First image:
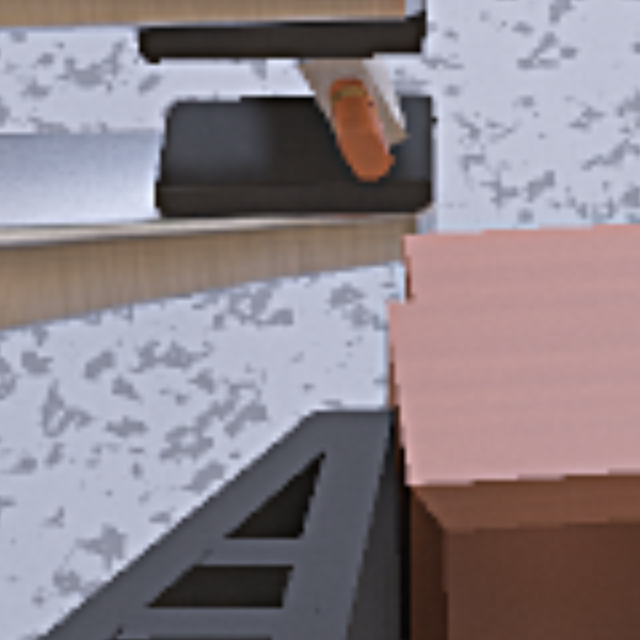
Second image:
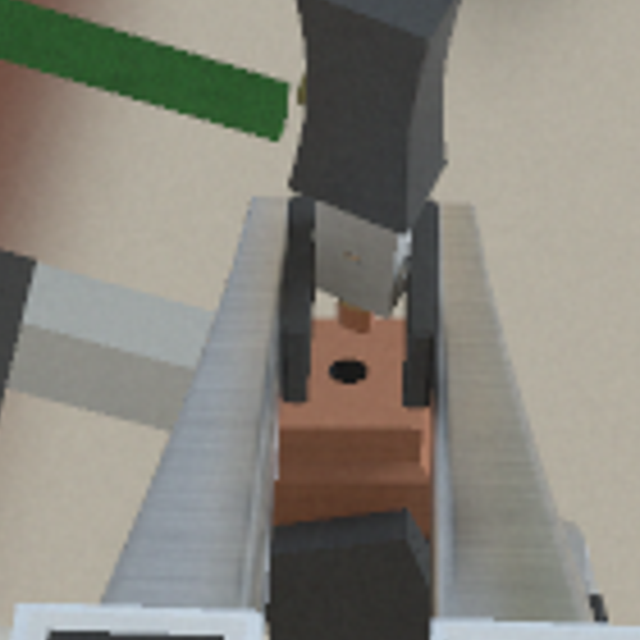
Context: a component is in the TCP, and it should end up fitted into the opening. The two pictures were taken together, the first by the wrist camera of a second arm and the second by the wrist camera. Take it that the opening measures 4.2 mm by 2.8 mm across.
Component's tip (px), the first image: (366, 154)
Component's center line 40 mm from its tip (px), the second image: (378, 44)
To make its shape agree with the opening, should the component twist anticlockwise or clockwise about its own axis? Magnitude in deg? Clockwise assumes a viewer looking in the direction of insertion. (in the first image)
Anticlockwise, 25 degrees
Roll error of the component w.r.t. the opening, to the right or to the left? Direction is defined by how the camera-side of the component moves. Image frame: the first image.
Left
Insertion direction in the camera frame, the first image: [0.15, 0.57, -0.81]
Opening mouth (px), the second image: (348, 371)
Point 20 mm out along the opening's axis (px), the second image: (353, 253)
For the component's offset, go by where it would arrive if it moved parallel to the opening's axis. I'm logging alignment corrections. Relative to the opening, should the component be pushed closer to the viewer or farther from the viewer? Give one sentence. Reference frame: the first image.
It should be pushed farther from the viewer.
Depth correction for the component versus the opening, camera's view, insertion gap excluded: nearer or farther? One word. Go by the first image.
farther
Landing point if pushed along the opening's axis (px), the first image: (392, 354)
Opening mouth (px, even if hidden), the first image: (535, 348)
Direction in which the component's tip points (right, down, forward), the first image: [0.22, 0.58, -0.79]
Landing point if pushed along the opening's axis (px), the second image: (350, 433)
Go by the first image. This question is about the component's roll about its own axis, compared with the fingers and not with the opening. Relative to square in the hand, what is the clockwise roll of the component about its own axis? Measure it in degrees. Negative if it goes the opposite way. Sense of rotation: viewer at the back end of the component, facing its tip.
23
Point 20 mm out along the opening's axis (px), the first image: (496, 147)
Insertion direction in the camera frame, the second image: [-0.03, 0.65, 0.76]
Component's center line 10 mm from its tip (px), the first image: (342, 63)
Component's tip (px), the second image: (355, 321)
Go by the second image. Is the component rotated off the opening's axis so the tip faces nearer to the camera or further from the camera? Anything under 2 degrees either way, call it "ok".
Further
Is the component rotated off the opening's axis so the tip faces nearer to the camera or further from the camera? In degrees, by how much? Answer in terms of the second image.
Further, 4 degrees
